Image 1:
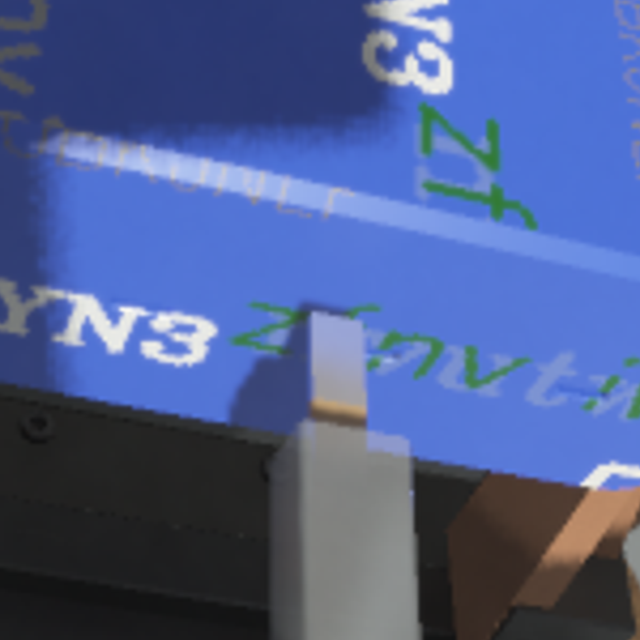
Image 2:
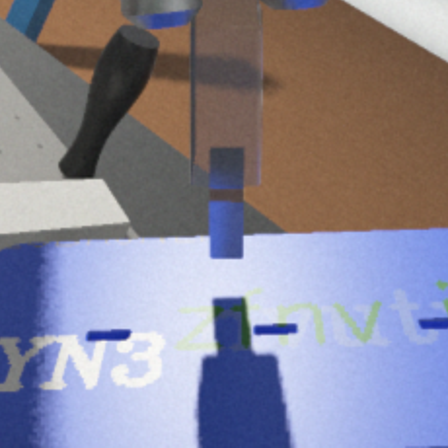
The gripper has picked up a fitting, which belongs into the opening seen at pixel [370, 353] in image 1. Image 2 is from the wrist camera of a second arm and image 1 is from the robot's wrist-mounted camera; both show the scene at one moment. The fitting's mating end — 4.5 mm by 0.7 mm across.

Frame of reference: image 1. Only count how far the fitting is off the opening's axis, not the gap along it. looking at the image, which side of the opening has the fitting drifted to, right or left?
left
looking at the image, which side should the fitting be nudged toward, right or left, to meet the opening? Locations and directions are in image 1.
right
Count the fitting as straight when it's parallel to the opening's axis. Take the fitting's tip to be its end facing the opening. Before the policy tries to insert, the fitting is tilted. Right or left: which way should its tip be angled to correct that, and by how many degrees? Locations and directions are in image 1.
Right, 2.2 degrees
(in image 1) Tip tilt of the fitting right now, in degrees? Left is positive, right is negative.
+2.2°
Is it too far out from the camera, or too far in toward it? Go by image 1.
Too far in toward the camera, 10.7 mm.
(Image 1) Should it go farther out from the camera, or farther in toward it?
Farther out from the camera, 10.7 mm.
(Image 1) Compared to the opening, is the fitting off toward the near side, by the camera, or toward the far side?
Toward the near side, 10.7 mm.
